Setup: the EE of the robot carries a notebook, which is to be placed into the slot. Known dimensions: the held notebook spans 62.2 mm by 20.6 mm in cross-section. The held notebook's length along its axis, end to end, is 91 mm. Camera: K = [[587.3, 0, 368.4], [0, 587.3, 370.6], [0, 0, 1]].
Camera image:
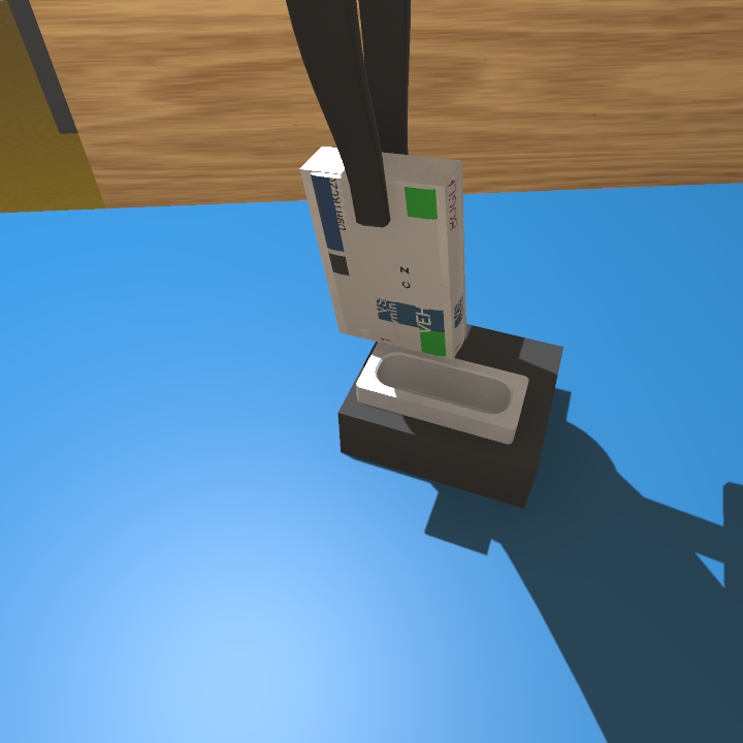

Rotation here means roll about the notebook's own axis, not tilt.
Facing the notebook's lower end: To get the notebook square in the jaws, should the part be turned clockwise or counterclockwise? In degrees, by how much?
5° clockwise
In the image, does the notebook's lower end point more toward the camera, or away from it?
away
